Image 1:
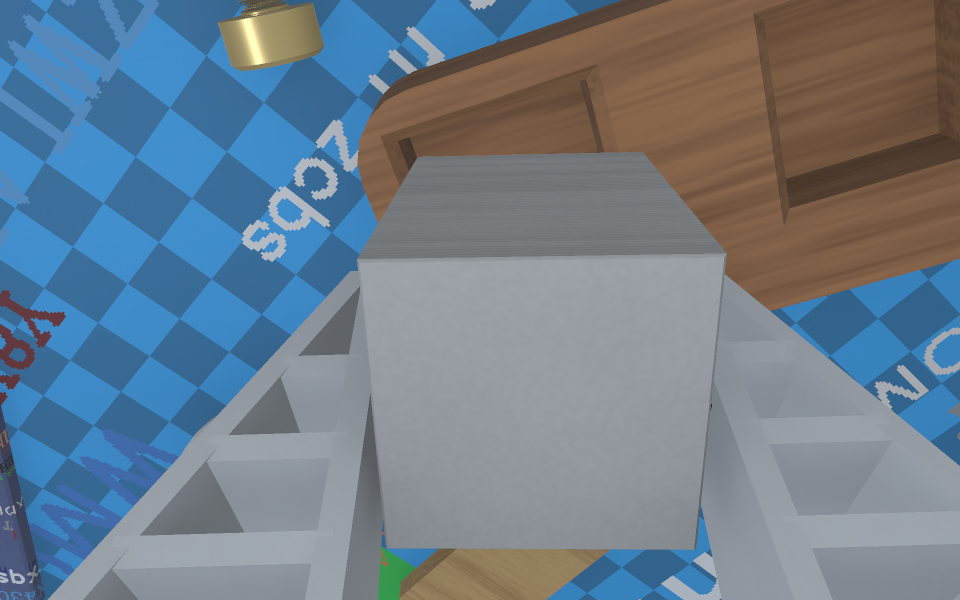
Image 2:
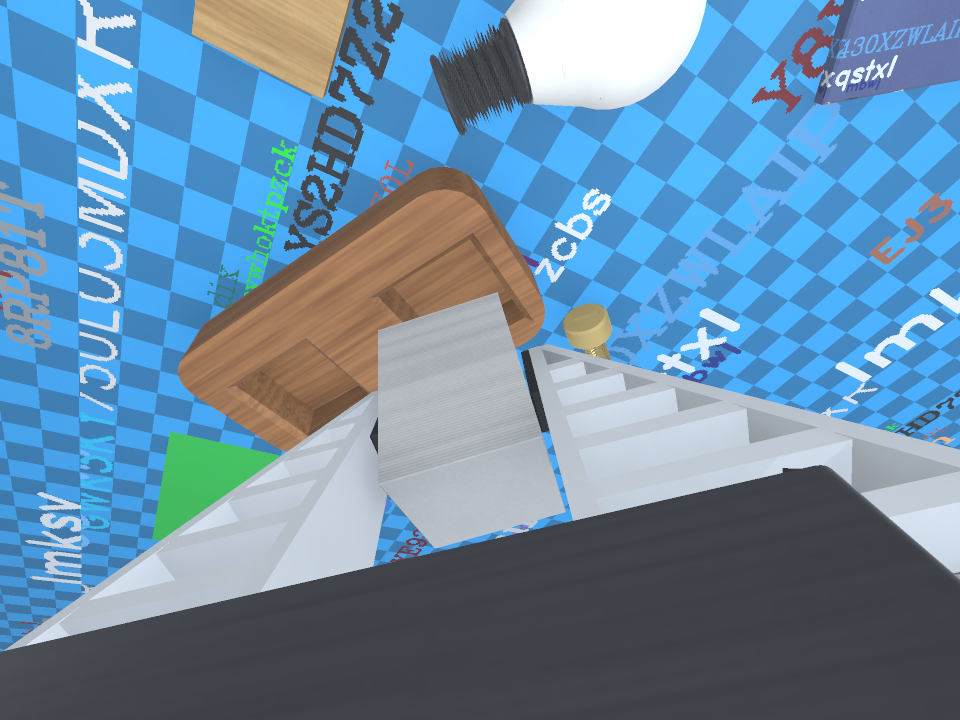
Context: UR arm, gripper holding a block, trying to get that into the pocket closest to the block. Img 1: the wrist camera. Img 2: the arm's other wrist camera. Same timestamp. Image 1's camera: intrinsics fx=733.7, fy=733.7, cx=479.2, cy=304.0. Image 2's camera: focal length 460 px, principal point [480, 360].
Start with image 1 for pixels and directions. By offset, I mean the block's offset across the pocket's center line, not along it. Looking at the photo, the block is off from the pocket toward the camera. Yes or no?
No

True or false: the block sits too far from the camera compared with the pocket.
True

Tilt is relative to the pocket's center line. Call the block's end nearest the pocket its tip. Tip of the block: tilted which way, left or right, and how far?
2° to the right

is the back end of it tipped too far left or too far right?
left

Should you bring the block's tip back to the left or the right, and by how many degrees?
The left, 2°

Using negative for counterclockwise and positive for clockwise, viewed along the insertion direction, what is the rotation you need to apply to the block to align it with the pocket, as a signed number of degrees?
-16°

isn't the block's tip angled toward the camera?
no

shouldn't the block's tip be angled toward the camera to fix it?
yes

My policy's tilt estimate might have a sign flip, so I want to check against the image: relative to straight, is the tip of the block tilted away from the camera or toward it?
The tip is tilted away from the camera.
